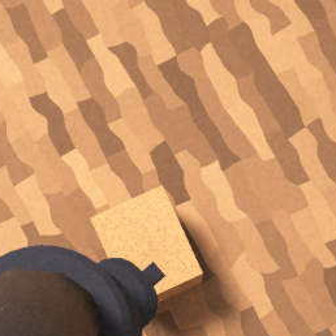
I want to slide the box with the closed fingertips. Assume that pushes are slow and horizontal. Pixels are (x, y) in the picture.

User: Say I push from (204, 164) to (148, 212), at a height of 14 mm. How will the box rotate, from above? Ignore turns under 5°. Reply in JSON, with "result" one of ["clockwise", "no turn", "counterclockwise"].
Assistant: {"result": "counterclockwise"}
